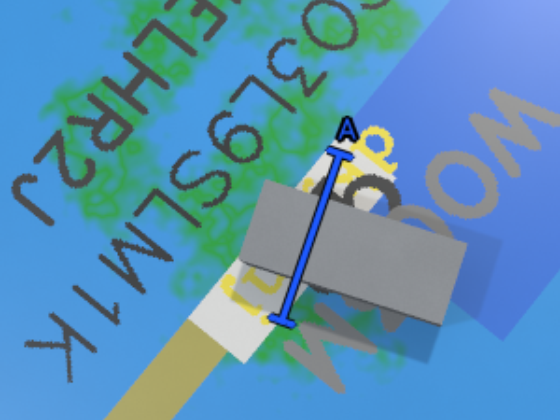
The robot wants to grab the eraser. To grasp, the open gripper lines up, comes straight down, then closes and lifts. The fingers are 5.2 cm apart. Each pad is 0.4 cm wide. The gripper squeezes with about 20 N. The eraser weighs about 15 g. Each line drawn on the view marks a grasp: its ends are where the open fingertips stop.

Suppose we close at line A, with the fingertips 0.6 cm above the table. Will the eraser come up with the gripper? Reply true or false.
true
